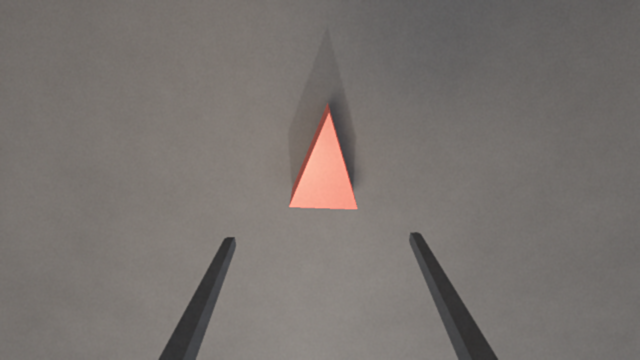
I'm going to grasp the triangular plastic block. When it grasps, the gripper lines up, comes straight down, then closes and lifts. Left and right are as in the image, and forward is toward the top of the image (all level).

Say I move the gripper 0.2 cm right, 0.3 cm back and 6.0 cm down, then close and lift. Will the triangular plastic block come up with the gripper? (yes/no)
no

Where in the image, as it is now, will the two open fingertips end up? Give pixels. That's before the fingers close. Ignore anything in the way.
(267, 175) and (382, 172)

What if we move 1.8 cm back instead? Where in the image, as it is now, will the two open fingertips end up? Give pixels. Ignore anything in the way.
(241, 278) and (403, 274)

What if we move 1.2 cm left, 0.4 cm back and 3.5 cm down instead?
(229, 201) and (362, 197)
